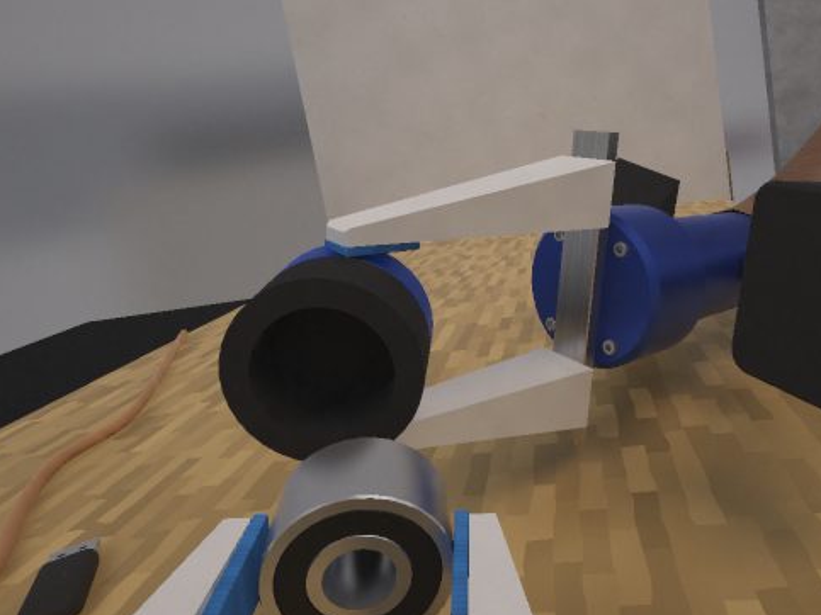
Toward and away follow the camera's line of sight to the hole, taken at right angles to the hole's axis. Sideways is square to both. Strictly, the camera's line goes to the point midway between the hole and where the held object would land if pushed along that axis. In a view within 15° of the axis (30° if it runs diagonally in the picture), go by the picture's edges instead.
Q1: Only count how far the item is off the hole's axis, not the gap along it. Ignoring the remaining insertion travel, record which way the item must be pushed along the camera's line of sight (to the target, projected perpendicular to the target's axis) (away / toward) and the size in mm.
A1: Toward, 9.9 mm
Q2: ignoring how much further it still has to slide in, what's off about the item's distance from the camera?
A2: it's too far
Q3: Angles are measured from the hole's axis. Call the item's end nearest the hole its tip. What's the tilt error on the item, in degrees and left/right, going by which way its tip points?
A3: 8° left
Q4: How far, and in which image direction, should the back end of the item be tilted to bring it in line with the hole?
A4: 8° to the left
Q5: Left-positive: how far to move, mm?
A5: 17.0 mm
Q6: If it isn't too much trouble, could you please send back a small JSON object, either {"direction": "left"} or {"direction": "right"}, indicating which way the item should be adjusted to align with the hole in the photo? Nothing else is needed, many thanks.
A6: {"direction": "left"}
